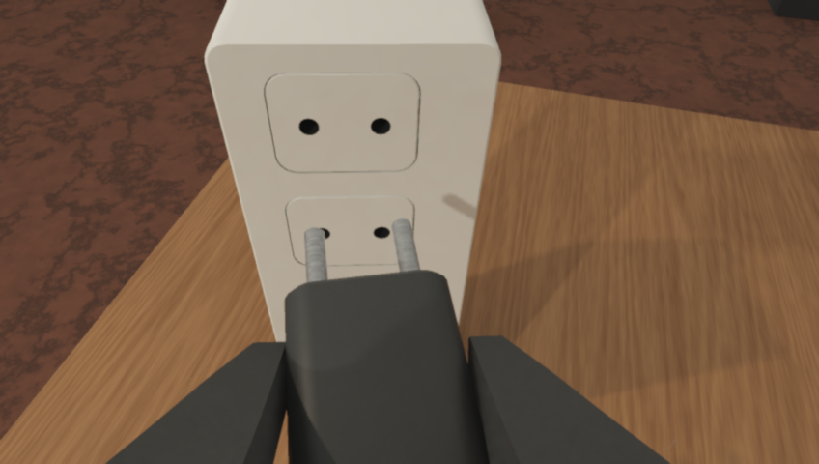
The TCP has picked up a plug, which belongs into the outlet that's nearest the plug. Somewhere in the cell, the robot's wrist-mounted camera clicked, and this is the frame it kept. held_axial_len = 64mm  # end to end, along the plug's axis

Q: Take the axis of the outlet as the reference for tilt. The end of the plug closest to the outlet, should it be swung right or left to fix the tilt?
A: It should be swung right.
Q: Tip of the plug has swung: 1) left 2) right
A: 1
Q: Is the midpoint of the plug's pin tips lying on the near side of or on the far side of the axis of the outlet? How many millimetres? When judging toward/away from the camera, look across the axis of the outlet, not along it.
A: Far side, 0.2 mm
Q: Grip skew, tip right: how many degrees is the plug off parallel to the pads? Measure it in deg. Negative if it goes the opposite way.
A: -6
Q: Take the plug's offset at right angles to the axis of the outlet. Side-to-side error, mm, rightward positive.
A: 3.8 mm
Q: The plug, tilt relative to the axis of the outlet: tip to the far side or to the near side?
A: Near side
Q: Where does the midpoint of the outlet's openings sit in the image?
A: (345, 126)
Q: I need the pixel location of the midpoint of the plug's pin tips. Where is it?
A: (357, 227)
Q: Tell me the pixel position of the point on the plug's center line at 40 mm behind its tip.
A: (381, 406)
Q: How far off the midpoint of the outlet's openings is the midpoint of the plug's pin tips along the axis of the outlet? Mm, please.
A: 37.4 mm
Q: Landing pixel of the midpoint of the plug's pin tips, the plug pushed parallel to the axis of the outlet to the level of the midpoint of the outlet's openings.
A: (359, 128)
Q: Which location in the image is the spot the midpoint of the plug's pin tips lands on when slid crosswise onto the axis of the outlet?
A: (340, 226)
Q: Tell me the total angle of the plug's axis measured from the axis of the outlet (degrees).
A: 9 deg
